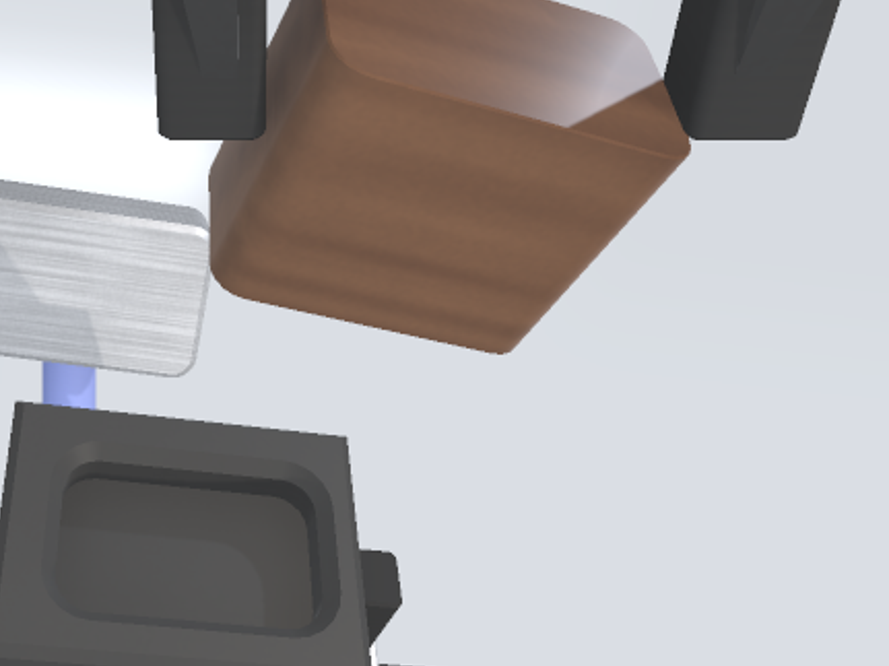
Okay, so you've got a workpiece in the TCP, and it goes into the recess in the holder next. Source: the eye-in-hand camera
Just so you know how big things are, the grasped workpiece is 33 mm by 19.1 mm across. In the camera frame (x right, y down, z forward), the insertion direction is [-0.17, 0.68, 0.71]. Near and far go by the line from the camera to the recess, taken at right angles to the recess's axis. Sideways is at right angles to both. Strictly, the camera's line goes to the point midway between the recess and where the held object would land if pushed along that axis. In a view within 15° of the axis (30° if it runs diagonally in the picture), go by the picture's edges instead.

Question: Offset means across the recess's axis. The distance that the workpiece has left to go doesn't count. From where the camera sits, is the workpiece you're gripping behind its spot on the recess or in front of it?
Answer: Behind
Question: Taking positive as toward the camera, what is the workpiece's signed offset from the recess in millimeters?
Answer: -5 mm
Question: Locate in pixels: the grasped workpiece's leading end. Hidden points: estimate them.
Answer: (361, 254)
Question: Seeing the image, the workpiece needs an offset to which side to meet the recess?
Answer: The left
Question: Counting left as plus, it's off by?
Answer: -6 mm
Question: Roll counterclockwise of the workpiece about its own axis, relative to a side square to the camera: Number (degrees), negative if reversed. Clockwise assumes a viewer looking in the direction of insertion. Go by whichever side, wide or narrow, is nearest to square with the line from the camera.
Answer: 29
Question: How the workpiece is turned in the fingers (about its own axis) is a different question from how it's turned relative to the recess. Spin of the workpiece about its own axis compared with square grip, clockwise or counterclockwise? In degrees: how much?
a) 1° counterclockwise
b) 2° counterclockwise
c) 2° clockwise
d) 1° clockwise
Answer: b
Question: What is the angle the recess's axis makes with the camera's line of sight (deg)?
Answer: 30°
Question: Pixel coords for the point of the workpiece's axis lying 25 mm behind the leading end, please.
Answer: (482, 72)
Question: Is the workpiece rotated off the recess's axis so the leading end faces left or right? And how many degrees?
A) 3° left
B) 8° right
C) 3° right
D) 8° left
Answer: D
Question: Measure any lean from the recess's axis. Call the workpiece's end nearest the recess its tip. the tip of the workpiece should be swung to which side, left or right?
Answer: right
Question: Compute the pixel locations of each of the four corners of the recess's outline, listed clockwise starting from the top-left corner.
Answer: (67, 450), (316, 476), (329, 626), (53, 601)
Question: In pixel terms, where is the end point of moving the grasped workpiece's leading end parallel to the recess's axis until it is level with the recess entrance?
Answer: (244, 519)
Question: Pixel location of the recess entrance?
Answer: (193, 534)
